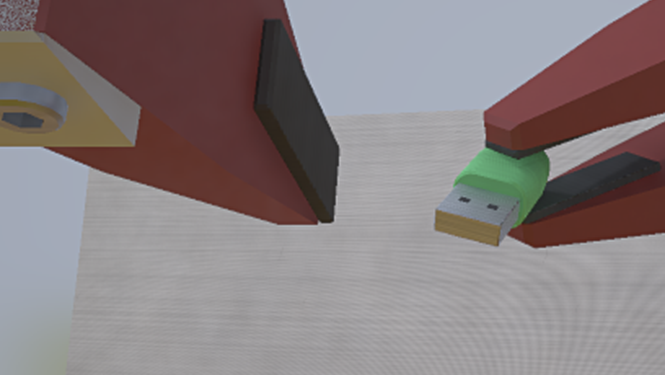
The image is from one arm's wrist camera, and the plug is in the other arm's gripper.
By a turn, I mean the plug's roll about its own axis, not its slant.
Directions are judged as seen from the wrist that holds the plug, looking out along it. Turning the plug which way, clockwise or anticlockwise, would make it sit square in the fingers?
Clockwise
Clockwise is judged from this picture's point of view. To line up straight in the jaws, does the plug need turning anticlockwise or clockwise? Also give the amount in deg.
Anticlockwise, 15.1 degrees
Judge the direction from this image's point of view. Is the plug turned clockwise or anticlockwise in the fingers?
Clockwise
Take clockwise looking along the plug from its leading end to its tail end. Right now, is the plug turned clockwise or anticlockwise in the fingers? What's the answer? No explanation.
Clockwise
